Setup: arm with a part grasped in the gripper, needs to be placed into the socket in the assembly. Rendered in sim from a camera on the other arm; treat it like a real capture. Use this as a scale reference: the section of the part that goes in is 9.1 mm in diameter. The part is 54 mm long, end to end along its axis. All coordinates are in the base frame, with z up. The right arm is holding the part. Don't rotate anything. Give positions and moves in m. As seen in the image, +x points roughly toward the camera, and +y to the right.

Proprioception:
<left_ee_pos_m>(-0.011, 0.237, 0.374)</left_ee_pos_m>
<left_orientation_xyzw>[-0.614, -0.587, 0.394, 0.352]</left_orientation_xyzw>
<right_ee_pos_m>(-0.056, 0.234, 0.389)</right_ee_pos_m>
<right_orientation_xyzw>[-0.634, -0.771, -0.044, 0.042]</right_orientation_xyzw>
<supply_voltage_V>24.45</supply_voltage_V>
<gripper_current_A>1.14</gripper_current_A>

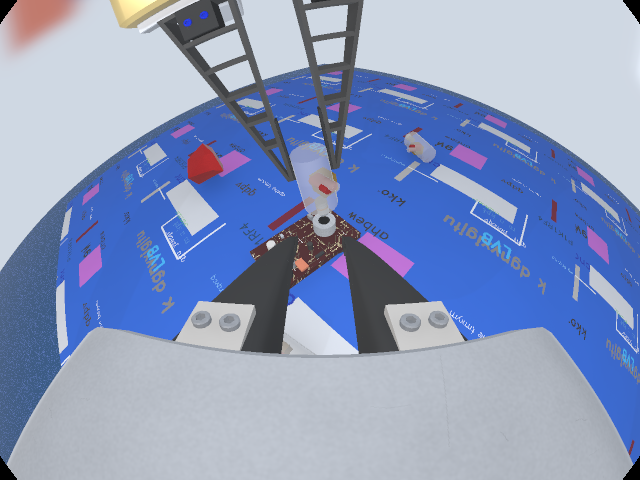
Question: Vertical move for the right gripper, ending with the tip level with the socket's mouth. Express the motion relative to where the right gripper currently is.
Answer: (0.000, 0.000, -0.023)
